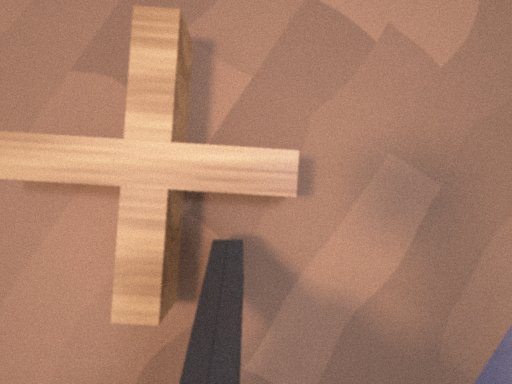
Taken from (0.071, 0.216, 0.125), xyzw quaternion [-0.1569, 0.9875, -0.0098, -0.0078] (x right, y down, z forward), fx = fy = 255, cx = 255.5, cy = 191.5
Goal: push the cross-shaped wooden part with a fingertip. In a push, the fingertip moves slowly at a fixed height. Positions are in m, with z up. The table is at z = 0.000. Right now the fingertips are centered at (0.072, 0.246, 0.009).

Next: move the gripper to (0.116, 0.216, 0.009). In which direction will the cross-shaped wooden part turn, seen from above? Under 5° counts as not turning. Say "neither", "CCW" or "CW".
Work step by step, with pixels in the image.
The push goes from (229, 258) to (156, 166).
In the image, it goes mostly up.
The center of mass is at (157, 167).
The push's line passes through the center of mass.
Pushing up, through the center of mass, slides it with almost no turn.
Answer: neither
